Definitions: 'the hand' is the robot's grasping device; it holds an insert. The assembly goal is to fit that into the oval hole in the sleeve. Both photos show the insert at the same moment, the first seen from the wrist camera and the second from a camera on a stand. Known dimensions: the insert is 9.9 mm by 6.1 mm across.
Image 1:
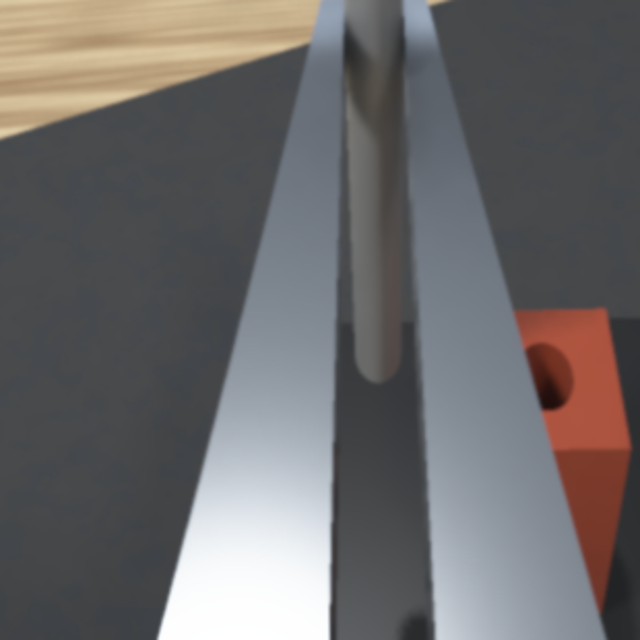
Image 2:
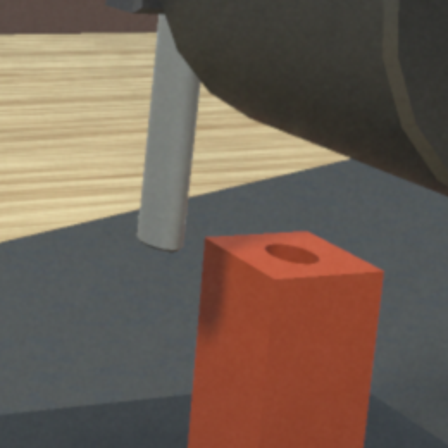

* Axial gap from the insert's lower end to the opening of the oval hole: 2 mm
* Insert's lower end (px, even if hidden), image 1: (378, 355)
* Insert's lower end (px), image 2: (159, 244)
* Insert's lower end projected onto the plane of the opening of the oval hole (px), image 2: (158, 258)
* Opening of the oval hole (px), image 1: (545, 376)
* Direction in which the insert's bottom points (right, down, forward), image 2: [-0.09, 0.96, 0.27]
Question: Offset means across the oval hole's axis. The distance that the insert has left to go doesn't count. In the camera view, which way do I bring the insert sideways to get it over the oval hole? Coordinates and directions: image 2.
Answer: To the right
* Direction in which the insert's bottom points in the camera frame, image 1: [0.01, 0.75, 0.67]
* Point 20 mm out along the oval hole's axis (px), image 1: (554, 272)
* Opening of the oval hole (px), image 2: (291, 253)
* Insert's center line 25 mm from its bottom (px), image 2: (176, 79)
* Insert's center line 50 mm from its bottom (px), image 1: (374, 46)
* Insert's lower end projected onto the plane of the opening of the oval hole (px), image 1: (378, 365)
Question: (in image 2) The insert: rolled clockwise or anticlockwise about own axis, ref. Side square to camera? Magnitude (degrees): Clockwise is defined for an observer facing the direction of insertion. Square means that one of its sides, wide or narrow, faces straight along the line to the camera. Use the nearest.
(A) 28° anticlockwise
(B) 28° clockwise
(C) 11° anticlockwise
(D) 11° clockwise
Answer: A
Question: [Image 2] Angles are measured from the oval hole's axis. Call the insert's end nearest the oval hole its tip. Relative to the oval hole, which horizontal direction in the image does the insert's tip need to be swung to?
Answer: Right
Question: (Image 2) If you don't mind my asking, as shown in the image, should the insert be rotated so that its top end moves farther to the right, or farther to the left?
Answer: Its top end should move 2° farther to the left.
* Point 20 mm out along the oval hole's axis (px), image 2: (304, 127)
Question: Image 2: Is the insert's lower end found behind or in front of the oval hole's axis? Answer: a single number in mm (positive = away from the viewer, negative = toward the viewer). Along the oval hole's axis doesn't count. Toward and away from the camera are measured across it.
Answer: -9
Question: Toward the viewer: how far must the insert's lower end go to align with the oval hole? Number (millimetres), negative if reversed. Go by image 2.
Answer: -9
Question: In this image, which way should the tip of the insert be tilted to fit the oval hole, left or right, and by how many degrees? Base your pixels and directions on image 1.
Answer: Right, 2 degrees
